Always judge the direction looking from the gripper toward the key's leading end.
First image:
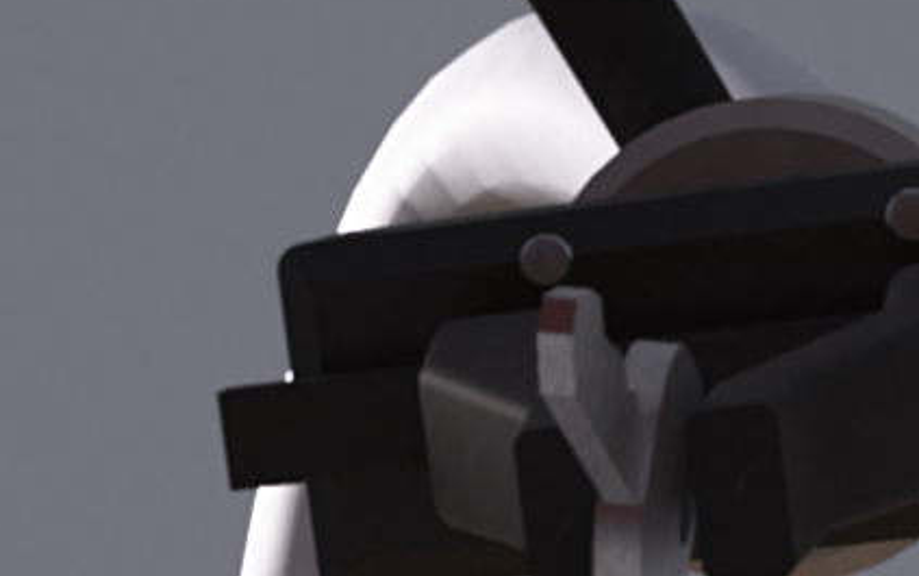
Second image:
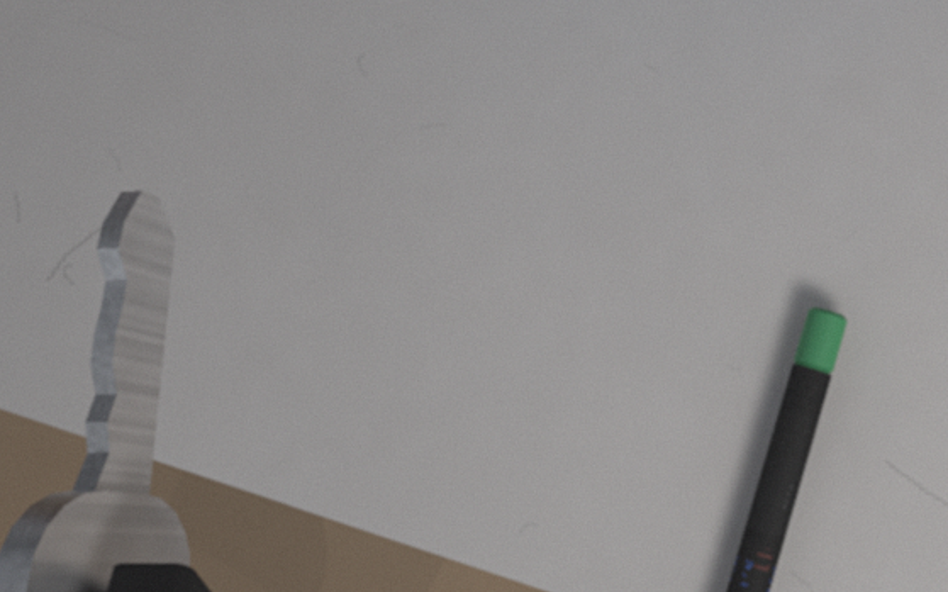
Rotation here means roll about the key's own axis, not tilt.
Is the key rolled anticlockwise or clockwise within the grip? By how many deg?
anticlockwise, 12°
